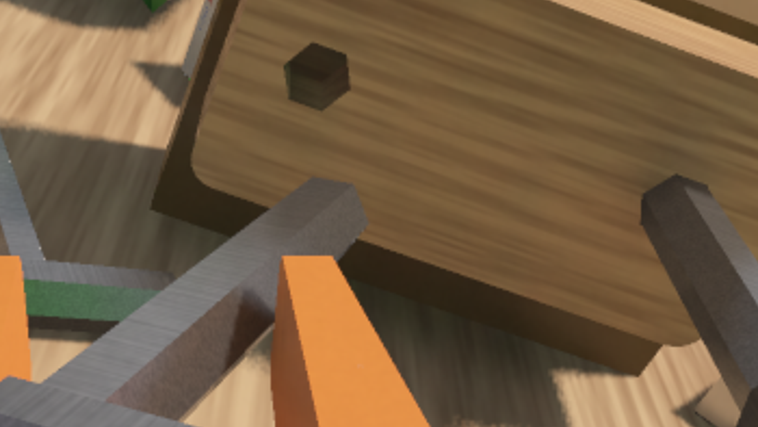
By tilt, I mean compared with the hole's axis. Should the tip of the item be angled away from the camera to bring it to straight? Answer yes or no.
no
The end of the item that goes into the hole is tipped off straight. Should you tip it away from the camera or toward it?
toward
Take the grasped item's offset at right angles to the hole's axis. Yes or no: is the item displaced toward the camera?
No
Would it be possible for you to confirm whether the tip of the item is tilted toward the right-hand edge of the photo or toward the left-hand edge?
It is tilted toward the right-hand edge.
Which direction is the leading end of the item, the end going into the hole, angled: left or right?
right
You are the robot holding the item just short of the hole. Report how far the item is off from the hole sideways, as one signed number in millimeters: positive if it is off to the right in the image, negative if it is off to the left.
+1.2 mm
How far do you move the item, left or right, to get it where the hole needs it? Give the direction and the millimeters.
1.2 mm left
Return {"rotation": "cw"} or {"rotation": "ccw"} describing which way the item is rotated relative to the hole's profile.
{"rotation": "ccw"}
